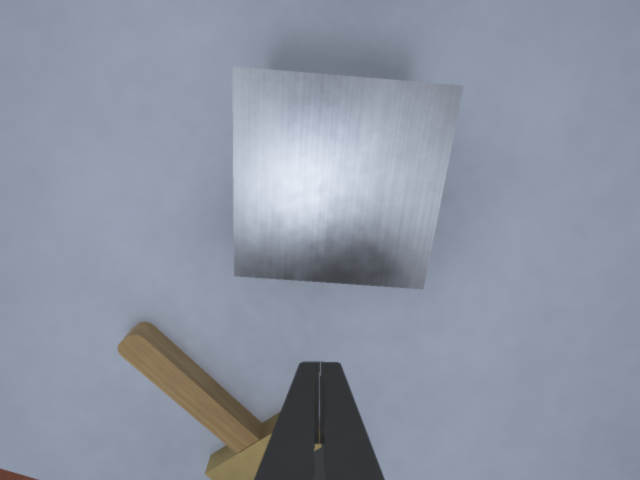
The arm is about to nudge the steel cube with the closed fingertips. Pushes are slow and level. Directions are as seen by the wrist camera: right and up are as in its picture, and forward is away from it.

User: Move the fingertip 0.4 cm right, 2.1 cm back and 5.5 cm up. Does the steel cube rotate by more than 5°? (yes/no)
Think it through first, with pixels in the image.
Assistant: The push goes from (320, 365) to (331, 221).
In the image, it goes mostly up.
The center of mass is at (334, 170). Projected to the push's height, it's at (337, 183).
The push's line passes through the center of mass.
Pushing up, through the center of mass, slides it with almost no turn.
Answer: no

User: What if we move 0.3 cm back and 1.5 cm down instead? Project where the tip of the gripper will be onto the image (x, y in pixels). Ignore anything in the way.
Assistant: (320, 406)

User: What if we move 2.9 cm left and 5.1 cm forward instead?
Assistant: (266, 332)

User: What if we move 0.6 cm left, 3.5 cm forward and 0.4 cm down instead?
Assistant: (307, 349)

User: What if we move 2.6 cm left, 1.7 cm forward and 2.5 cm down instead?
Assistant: (260, 408)

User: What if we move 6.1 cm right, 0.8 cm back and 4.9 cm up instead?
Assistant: (483, 239)

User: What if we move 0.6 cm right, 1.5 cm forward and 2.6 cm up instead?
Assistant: (333, 294)

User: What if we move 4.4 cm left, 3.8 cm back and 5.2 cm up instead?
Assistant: (167, 231)

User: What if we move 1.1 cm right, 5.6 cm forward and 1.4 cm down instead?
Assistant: (339, 357)
